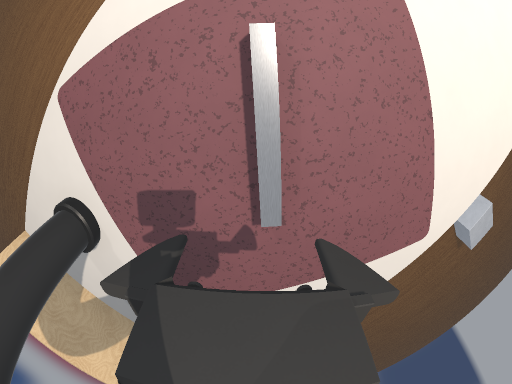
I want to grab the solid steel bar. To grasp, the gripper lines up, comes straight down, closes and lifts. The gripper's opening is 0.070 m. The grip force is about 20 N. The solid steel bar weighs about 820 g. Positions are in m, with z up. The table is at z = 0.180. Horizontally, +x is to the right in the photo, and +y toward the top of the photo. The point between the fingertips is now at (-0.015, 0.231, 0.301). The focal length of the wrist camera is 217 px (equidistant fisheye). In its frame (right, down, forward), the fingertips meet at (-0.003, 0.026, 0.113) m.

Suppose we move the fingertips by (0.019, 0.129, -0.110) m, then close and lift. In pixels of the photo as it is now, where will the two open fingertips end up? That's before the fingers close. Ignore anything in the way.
(234, 36) and (312, 41)

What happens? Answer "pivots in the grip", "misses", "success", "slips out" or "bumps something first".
pivots in the grip

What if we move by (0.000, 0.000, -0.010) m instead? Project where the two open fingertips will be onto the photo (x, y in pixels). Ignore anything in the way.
(191, 228) and (311, 232)

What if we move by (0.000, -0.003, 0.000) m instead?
(188, 242) and (314, 246)

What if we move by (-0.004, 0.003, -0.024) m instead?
(190, 211) and (300, 215)

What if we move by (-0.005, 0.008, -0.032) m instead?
(190, 198) and (297, 202)

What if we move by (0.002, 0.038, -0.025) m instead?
(193, 158) and (315, 162)

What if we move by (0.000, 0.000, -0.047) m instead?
(204, 199) and (300, 202)

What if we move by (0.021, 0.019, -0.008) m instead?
(224, 201) and (351, 204)

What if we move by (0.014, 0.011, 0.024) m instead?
(198, 253) and (358, 253)
